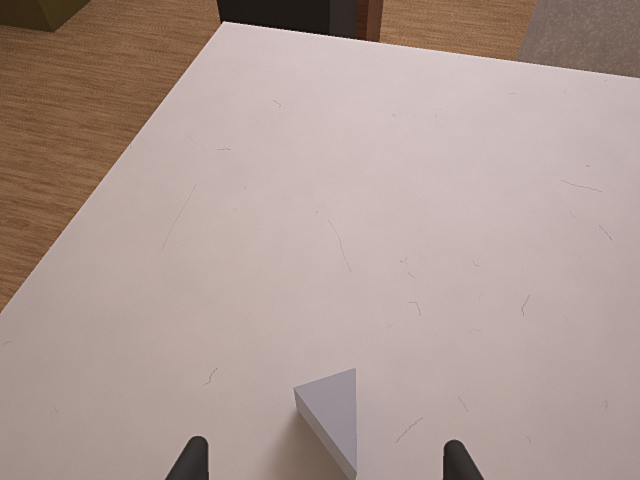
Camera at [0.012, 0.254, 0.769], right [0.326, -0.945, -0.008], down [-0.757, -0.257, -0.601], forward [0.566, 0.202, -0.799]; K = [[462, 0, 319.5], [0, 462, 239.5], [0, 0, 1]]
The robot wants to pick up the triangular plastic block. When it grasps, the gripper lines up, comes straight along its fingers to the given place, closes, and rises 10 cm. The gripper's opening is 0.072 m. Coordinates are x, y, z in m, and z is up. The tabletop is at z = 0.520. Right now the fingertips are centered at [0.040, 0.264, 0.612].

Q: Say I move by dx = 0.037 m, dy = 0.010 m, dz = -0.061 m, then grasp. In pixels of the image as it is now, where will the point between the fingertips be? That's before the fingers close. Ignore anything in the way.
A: [329, 405]

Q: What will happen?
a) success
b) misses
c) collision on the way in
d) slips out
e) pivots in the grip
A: d

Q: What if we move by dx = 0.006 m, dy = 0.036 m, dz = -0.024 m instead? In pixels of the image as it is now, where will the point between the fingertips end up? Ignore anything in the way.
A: [240, 431]

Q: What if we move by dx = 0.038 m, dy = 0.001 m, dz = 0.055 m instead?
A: [367, 273]
